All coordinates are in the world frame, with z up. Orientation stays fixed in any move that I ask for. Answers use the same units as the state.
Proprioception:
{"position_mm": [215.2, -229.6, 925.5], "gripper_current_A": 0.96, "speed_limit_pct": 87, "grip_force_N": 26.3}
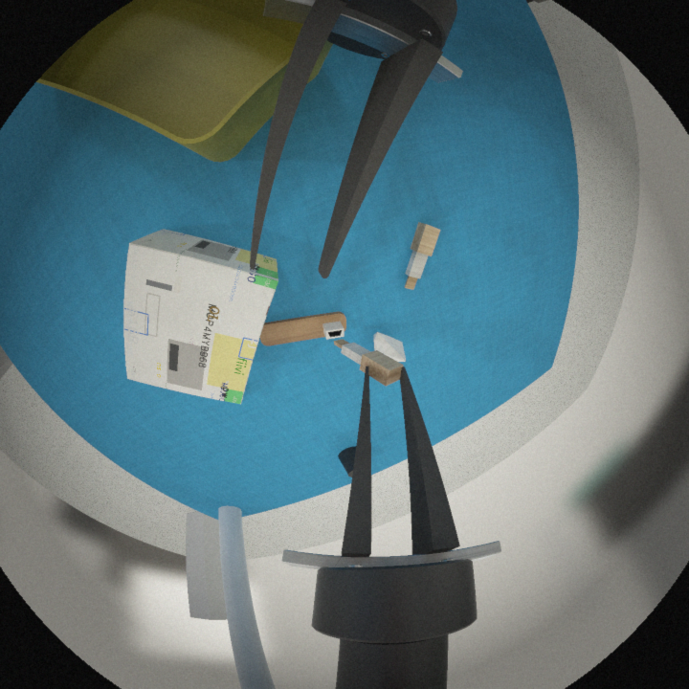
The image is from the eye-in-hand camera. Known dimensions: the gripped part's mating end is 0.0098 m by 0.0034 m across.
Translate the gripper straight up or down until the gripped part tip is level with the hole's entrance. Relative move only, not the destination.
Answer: [0.0, 0.0, -9.4]

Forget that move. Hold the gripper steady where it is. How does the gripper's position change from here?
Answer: [0.0, 0.0, 0.0]
